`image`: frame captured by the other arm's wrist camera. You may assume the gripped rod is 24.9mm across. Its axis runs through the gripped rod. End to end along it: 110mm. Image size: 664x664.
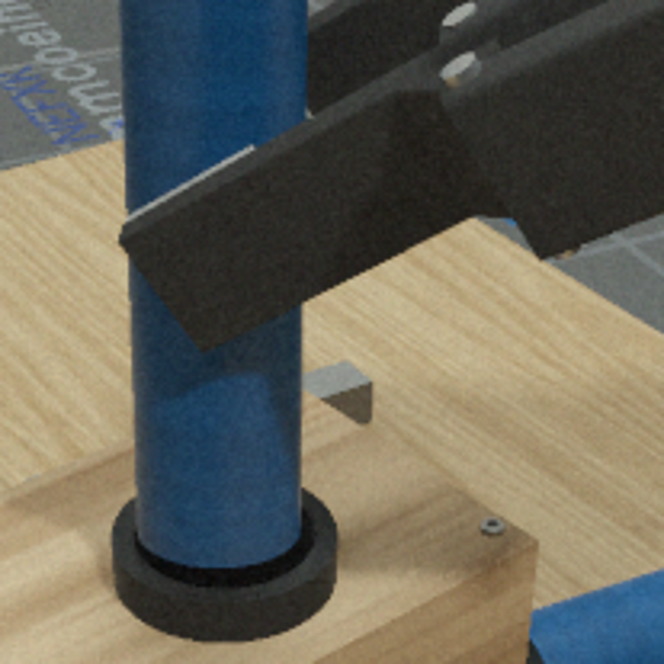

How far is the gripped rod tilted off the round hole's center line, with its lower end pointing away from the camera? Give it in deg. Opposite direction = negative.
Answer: -8.2

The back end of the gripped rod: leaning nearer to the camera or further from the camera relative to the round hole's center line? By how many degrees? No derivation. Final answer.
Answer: 8.2° further

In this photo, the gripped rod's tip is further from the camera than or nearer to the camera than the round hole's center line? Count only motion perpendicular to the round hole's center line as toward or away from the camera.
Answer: Nearer

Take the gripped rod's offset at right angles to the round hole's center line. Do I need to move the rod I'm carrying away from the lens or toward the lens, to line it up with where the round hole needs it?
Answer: I need to move it away from the lens.

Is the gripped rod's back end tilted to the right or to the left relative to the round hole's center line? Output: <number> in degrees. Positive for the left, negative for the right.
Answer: -0.5

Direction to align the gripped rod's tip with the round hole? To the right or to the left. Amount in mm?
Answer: 1 mm right

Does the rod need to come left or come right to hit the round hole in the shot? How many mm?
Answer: Right, 1 mm

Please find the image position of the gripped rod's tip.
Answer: [219, 528]

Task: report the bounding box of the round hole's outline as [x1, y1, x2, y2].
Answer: [133, 481, 315, 588]

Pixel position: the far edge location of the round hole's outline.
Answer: [223, 481]

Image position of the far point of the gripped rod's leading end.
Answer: [218, 491]

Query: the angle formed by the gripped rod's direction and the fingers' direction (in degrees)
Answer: 57.4

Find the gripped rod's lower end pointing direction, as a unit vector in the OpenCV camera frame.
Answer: [-0.02, 0.86, 0.50]

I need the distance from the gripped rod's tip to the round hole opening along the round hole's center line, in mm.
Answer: 3

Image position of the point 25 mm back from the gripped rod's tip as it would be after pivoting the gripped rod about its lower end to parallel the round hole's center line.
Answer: [216, 387]

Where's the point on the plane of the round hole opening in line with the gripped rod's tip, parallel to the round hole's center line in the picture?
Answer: [219, 545]
